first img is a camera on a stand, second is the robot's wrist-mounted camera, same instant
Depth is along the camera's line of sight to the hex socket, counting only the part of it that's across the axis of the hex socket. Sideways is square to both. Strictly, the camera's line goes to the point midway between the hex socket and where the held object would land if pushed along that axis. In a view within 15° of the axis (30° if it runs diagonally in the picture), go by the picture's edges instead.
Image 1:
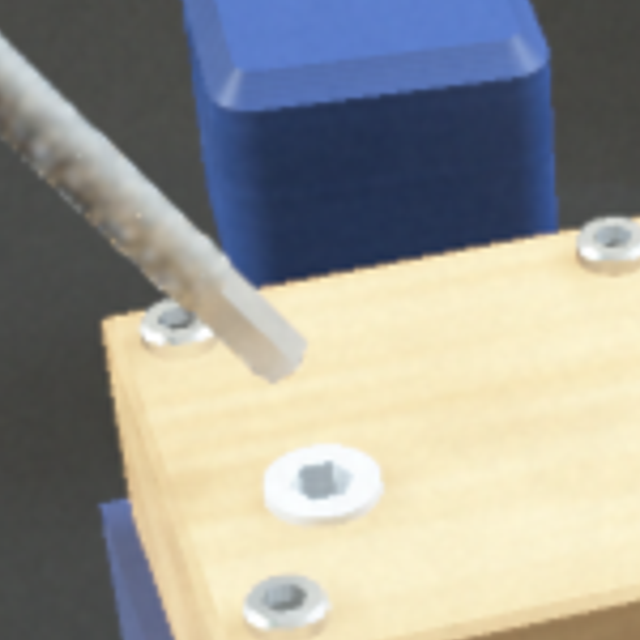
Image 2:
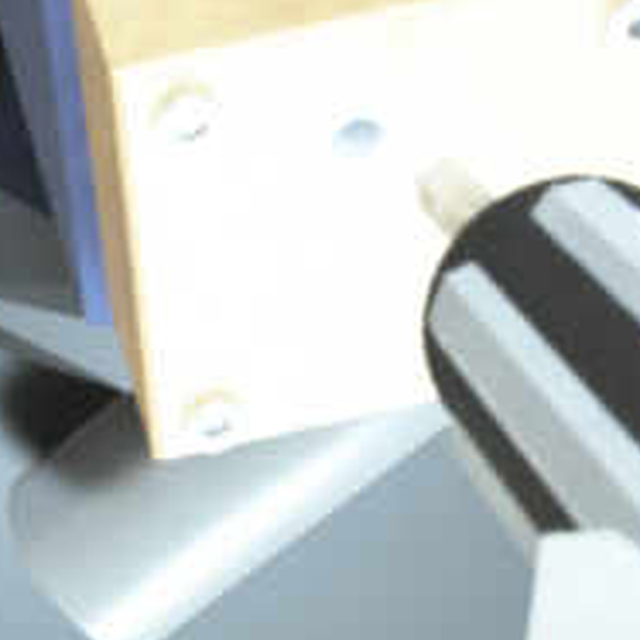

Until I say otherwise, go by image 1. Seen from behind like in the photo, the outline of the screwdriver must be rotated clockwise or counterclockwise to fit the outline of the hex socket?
counterclockwise

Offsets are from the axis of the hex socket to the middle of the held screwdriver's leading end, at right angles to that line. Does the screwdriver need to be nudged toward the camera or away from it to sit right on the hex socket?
Toward it

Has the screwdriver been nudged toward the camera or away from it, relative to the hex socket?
Away from it

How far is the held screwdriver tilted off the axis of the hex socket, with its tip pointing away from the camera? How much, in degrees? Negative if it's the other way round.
+9

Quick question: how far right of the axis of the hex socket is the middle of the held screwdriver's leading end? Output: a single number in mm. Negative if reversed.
-1.8

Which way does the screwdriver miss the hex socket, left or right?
left

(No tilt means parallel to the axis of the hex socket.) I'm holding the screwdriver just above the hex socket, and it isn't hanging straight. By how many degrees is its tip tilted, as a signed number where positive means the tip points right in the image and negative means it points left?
31°

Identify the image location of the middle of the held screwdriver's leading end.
(284, 360)

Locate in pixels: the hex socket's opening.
(322, 480)

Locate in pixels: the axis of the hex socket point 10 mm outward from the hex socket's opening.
(310, 374)

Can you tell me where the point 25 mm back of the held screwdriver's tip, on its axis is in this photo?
(73, 157)

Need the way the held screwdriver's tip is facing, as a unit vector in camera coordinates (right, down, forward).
[0.47, 0.49, 0.74]

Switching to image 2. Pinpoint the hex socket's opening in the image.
(357, 139)

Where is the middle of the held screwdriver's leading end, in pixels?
(441, 185)

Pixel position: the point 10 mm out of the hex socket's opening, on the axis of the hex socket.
(389, 222)

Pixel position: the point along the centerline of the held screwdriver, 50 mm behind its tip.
(588, 342)

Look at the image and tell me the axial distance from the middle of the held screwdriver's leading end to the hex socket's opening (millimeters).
8.3 mm

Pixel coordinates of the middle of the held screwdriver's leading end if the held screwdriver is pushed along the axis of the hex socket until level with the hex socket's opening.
(413, 117)

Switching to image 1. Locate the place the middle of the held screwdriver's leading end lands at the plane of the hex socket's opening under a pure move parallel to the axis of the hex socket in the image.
(294, 448)
